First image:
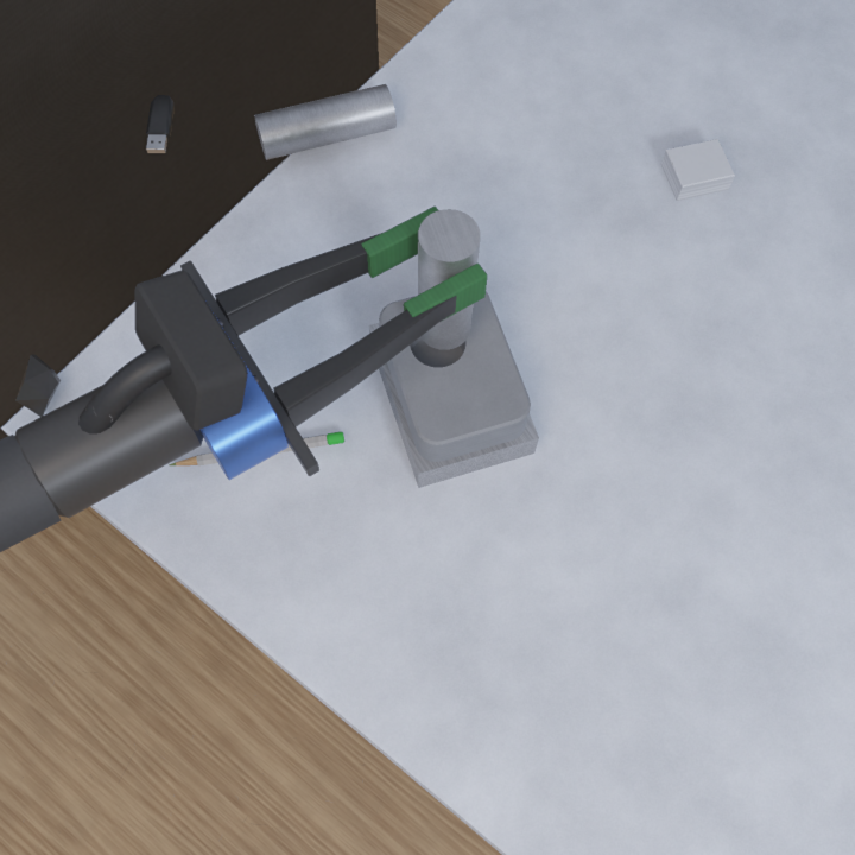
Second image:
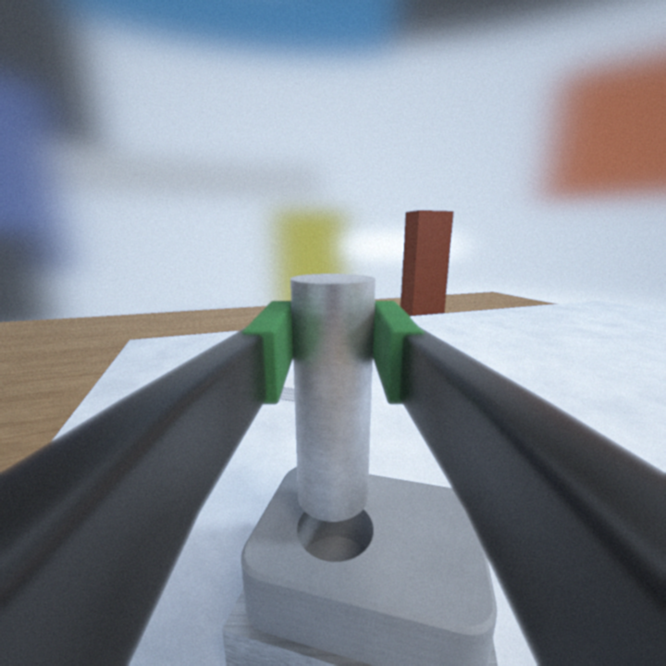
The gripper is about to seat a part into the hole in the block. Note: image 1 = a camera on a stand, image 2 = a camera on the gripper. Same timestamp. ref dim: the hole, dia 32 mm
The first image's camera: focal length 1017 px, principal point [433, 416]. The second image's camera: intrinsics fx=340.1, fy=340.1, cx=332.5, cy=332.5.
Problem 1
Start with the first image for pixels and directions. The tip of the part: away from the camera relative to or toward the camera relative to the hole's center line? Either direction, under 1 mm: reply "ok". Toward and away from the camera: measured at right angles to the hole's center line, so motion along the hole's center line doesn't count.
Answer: away
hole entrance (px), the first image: [437, 342]
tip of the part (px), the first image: [444, 326]
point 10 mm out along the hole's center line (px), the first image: [438, 333]
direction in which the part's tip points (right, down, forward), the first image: [-0.02, 0.40, 0.92]
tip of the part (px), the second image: [333, 493]
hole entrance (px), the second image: [335, 526]
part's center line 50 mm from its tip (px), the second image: [333, 383]
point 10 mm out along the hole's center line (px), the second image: [335, 507]
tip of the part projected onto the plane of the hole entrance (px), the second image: [333, 518]
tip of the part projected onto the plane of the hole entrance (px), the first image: [443, 337]
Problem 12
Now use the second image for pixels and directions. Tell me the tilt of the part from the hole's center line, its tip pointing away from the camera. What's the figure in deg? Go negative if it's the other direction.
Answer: 0
